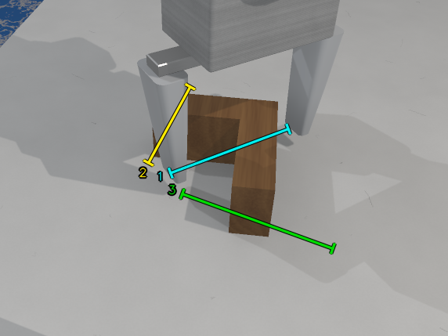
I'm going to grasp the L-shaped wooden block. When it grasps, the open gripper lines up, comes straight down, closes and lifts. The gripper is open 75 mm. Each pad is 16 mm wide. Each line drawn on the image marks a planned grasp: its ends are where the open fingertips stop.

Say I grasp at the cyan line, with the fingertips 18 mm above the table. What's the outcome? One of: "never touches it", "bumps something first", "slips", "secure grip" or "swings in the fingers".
secure grip
